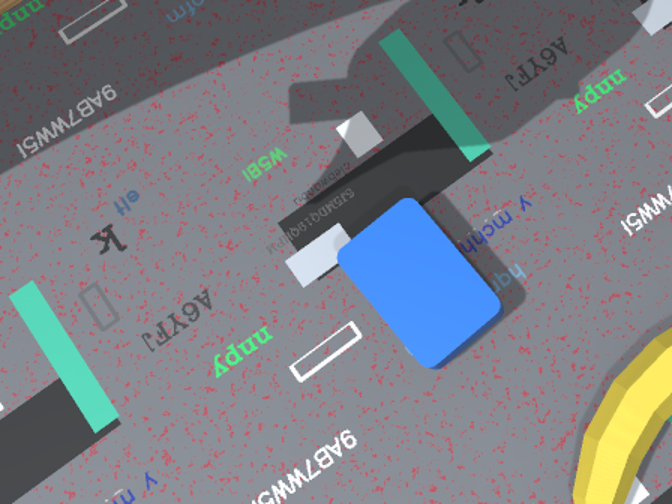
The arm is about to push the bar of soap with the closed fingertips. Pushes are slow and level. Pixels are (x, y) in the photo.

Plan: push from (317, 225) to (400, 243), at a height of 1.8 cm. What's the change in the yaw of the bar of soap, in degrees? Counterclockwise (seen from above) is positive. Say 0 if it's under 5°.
-13
